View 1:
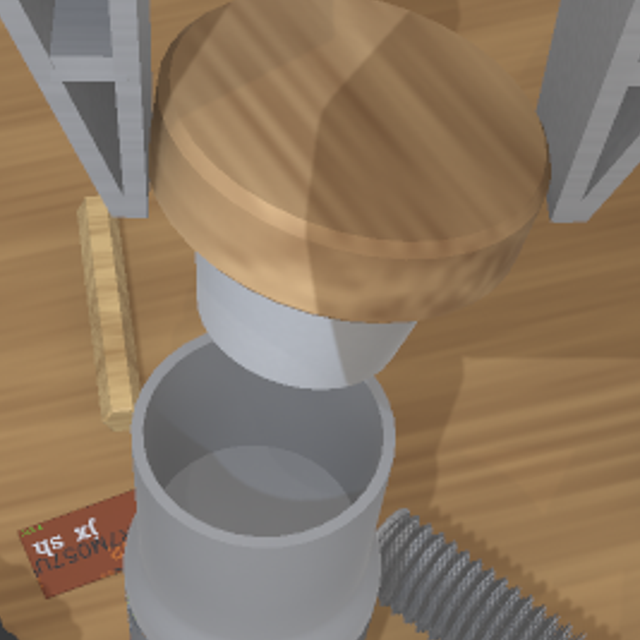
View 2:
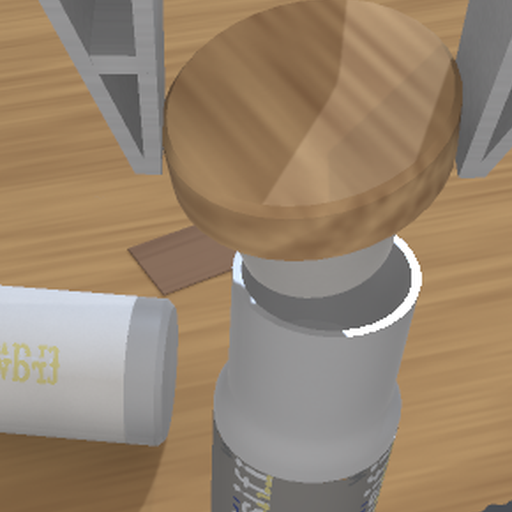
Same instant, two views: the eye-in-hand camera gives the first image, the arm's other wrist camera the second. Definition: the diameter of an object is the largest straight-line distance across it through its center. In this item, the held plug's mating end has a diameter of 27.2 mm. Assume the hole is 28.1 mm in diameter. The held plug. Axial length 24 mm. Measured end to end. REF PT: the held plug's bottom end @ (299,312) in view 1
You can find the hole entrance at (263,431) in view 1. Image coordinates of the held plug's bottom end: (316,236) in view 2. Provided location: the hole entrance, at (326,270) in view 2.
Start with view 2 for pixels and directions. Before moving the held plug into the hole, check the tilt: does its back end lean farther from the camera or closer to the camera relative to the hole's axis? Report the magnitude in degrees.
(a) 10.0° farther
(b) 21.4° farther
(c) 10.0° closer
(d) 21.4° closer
c
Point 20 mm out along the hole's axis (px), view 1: (273,314)
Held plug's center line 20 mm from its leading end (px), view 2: (308,124)
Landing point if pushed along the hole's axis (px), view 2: (307,300)
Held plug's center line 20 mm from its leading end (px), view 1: (349,147)
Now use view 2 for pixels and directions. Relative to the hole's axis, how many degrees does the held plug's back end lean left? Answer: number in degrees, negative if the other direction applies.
+8.1
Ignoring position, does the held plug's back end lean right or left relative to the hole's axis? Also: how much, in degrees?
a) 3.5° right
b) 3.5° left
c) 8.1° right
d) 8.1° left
d
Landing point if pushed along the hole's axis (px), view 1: (291,381)
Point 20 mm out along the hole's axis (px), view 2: (343,159)
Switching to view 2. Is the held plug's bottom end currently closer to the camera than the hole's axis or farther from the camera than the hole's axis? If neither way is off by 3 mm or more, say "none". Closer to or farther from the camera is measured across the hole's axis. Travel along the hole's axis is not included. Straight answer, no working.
Closer
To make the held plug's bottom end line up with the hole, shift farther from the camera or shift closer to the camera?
Farther
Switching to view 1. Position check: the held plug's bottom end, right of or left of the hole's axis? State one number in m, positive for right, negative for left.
+0.003
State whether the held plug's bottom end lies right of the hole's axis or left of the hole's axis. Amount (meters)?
Right, 0.003 m
